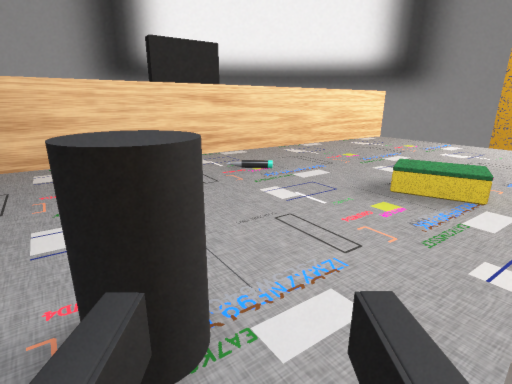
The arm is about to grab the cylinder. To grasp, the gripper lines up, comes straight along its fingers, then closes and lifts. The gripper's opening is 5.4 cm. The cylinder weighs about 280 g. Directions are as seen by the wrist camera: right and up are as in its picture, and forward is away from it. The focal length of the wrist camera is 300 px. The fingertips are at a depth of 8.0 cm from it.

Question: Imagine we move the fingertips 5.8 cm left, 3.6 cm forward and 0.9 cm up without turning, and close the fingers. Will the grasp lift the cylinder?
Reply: No

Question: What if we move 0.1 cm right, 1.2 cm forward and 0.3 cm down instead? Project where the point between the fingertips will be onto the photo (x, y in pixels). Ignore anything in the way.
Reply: (252, 315)

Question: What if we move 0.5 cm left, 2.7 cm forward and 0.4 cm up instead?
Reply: (238, 279)

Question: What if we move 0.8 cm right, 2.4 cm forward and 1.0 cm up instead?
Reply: (274, 264)

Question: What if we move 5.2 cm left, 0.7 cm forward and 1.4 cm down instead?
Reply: (72, 361)

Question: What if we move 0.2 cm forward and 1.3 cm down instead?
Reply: (250, 367)
